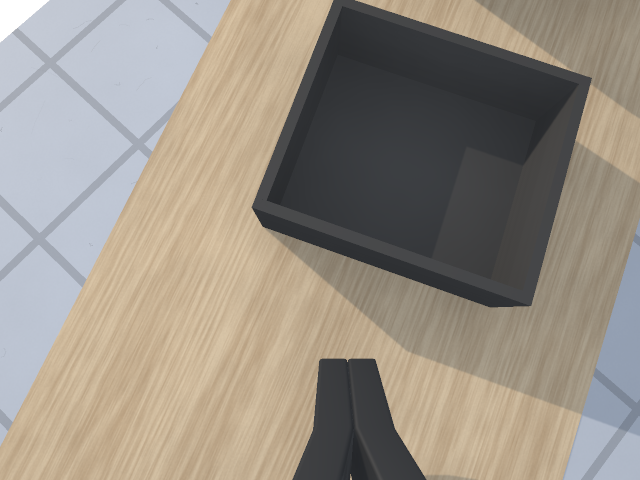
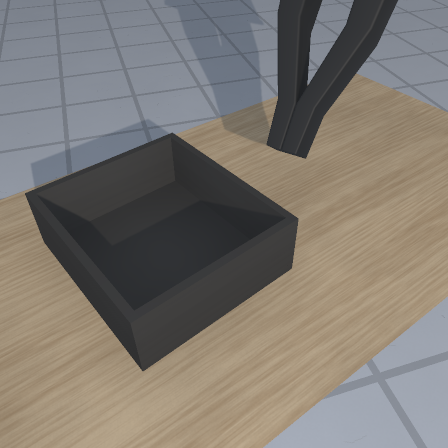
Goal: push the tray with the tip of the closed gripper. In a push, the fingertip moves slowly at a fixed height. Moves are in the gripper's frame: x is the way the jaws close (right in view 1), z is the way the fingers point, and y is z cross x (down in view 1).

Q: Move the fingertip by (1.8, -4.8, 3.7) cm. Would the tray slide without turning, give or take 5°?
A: Yes.

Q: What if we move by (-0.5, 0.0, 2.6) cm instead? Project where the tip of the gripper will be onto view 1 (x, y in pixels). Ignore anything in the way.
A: (329, 333)
